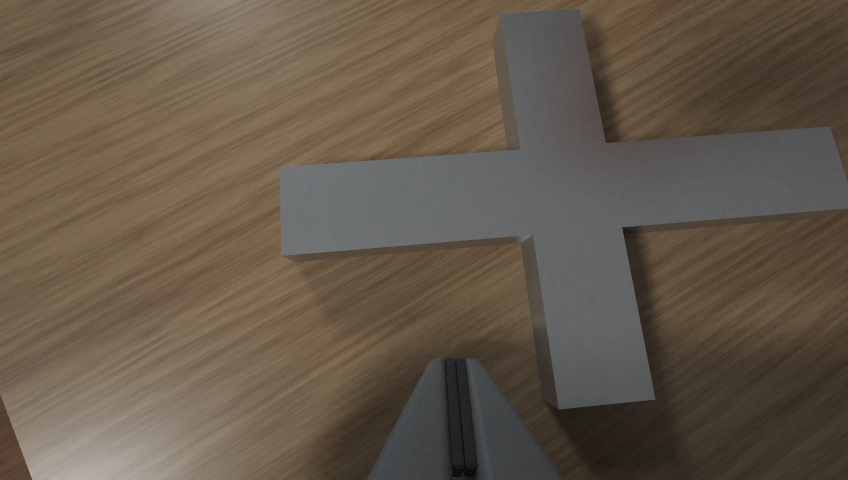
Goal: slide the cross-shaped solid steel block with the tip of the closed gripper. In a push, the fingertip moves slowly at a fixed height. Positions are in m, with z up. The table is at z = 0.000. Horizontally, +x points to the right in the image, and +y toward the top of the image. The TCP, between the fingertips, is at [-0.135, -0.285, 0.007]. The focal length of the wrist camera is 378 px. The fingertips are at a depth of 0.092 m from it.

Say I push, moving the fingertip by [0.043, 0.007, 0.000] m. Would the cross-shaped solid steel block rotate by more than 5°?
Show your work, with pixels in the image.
The push goes from [454, 362] to [625, 332].
In the image, it goes mostly right.
The center of mass is at [561, 194].
The push's line passes below the center of mass.
Pushing right, below the center of mass, turns it counterclockwise.
Answer: Yes

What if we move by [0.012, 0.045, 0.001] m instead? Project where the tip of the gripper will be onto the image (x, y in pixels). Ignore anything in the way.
[497, 187]
